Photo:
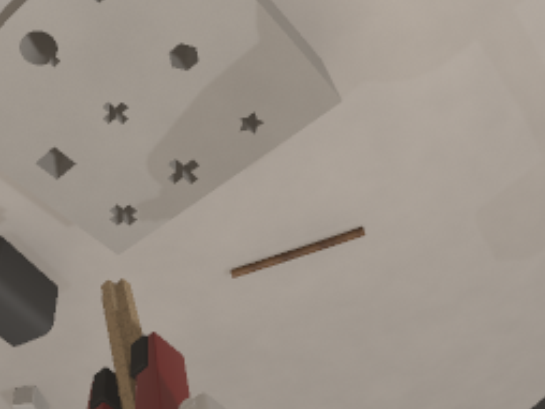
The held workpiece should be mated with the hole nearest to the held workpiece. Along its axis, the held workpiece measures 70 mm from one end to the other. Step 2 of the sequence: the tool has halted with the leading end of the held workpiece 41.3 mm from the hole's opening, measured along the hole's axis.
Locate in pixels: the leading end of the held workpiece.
[115, 289]

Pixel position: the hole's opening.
[123, 215]

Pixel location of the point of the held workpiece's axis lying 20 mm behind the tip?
[123, 327]

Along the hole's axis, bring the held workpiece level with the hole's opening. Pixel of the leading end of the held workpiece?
[120, 211]

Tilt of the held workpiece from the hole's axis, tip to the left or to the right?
left

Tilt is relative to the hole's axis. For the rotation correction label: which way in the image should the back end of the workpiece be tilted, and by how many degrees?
Left, 9°

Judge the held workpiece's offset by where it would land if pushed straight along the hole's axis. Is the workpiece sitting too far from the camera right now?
No

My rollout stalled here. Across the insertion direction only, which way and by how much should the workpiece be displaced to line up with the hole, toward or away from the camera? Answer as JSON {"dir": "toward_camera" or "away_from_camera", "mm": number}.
{"dir": "away_from_camera", "mm": 2.0}

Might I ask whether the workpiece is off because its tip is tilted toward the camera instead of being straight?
No

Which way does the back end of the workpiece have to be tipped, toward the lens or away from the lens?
Away from the lens

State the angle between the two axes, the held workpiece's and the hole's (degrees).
15°
